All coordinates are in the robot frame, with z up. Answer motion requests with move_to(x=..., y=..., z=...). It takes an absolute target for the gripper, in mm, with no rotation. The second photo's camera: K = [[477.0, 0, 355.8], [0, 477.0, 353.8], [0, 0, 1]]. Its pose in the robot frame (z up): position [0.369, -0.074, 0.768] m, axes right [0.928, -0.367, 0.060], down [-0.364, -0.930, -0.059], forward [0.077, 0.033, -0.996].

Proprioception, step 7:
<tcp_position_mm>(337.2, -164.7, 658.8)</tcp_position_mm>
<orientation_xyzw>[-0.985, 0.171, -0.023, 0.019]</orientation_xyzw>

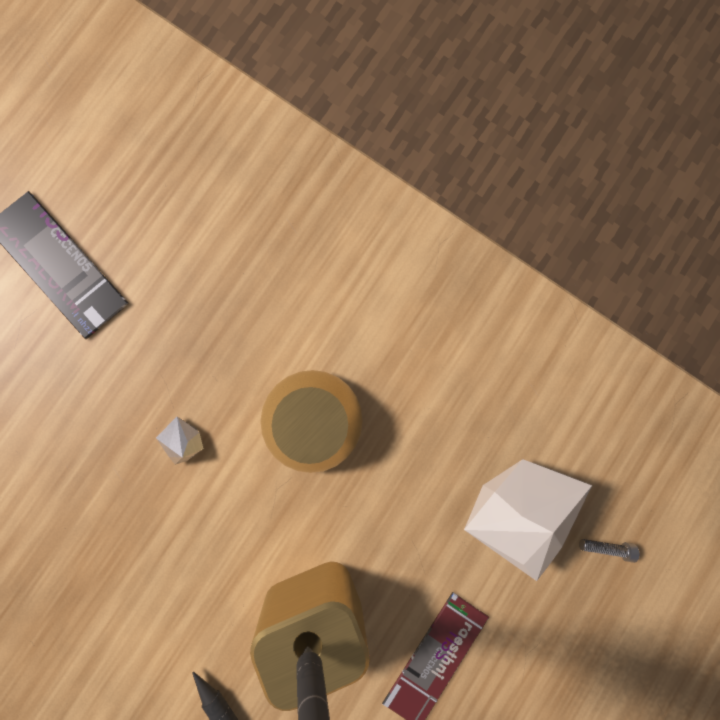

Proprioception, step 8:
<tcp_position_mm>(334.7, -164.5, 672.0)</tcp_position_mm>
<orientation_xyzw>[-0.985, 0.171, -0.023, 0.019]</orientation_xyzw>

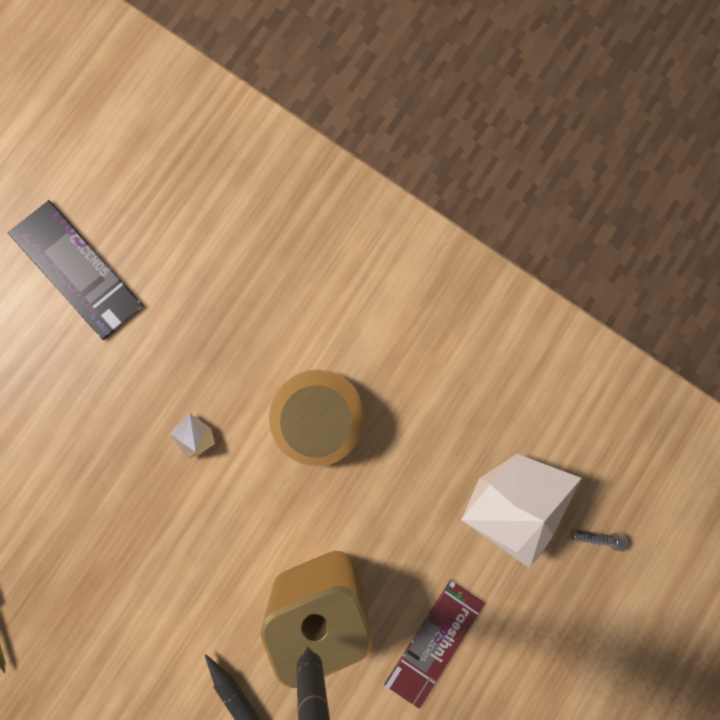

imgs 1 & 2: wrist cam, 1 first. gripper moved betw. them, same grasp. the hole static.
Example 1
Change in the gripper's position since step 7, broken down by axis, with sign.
(-2.5, 0.2, 13.2)
